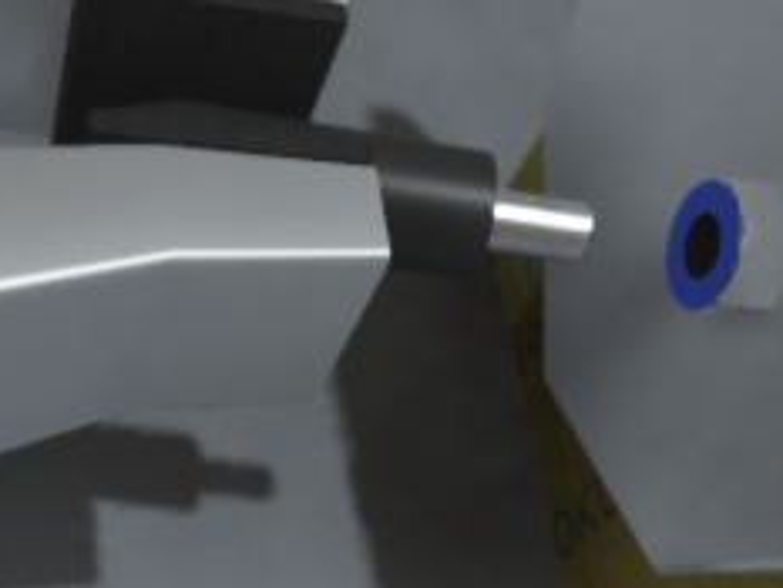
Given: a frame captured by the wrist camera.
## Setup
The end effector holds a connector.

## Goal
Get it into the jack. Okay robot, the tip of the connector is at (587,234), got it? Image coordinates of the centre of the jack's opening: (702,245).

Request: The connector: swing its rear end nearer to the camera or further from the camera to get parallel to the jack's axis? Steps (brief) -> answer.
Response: If it were straight, the connector would be seen about 61° from end-on
It's seen about 69° from end-on
Its rear end leans 69 - 61 = 8° further from the camera, so its tip points nearer to the camera
So: nearer
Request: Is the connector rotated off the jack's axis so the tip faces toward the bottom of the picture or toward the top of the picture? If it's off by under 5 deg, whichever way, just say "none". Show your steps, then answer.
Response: Tip at (587,234)
10 mm back along its center line: (486,218)
If it were straight, that would be at (490,224)
The difference has a component of 5.3 px toward the top of the picture
At about 11.35 px/mm, that's 5.3 / 11.35 = 0.5 mm
Its rear end leans asin(0.5 / 10) = 3° that way, so its tip points toward the bottom of the picture
So: none
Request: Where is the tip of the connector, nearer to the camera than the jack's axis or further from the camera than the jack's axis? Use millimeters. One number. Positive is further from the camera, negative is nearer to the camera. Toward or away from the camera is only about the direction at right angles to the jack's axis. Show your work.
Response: Tip at (587,234), jack at (702,245)
Gap along the axis ≈ 12.2 mm
Pushed straight in, it lands at (698,245)
Its miss has a component of 3.8 px further from the camera
Scale that way ≈ 5.83 px/mm
Offset = 3.8 / 5.83 = 0.7 mm
So: 0.7
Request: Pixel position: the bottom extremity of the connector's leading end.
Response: (583,255)
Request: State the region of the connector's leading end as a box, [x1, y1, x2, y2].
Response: [579, 213, 595, 255]
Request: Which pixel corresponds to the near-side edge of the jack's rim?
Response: (720,247)
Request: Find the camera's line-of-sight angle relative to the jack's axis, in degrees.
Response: 57 deg
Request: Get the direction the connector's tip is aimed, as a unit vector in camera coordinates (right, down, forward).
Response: [0.97, 0.09, 0.21]
